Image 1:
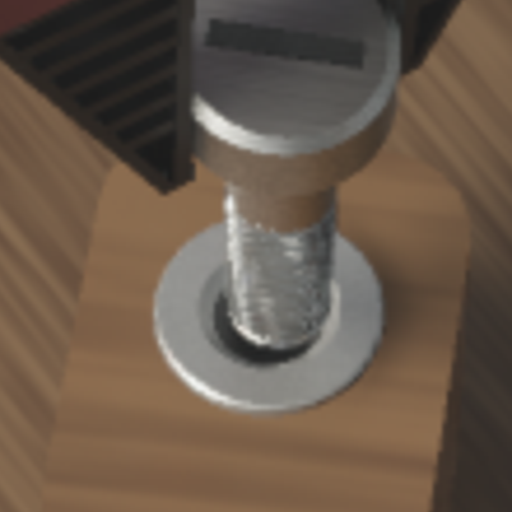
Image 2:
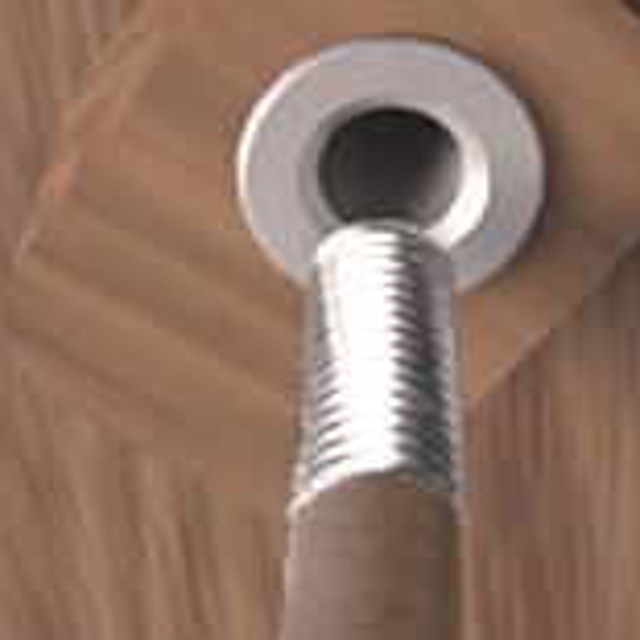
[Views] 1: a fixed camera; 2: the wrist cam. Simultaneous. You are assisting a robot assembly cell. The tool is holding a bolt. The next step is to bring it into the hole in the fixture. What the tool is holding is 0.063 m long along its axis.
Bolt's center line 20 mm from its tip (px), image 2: (379, 430)
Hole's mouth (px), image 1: (269, 308)
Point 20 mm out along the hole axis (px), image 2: (405, 284)

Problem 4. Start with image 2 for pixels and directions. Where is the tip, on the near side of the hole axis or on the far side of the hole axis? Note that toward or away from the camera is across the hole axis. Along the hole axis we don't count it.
Far side
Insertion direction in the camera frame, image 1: [-0.03, 0.42, 0.90]
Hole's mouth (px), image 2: (392, 180)
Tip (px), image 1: (279, 300)
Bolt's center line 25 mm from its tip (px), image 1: (281, 206)

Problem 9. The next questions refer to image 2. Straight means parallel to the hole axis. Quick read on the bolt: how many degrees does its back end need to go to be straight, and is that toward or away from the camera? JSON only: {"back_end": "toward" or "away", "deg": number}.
{"back_end": "toward", "deg": 7.2}
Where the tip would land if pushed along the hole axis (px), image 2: (378, 228)
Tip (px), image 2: (383, 276)

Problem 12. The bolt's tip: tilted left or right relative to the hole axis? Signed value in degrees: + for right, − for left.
+3.9

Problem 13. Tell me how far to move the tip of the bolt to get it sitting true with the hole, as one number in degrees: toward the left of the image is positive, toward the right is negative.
3.9°
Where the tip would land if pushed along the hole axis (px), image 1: (280, 344)

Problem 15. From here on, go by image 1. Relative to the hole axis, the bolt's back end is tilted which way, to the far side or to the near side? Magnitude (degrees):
8.2° to the near side
